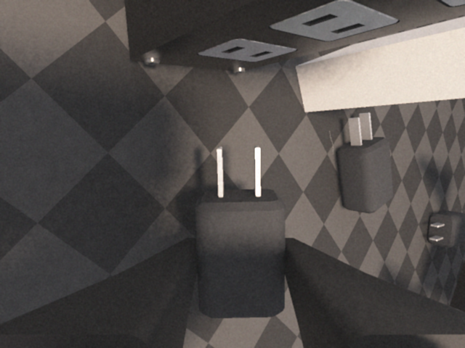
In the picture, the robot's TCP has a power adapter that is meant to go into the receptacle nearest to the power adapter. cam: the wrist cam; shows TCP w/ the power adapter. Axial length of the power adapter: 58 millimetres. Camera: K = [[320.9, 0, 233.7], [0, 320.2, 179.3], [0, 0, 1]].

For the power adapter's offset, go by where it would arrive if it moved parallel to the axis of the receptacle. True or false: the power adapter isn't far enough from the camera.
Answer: True

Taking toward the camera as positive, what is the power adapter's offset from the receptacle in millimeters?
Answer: 4 mm

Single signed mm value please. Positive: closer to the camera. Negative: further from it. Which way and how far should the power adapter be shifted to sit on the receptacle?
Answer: -4

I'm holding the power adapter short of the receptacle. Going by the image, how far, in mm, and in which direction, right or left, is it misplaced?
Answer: 4 mm, left

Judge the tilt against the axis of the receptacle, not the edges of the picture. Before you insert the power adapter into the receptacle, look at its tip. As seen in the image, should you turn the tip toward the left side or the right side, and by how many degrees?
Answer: The left side, 2 degrees

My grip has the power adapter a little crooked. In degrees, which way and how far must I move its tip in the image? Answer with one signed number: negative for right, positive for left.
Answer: 2°

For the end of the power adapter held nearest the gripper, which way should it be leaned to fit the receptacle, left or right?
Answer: right
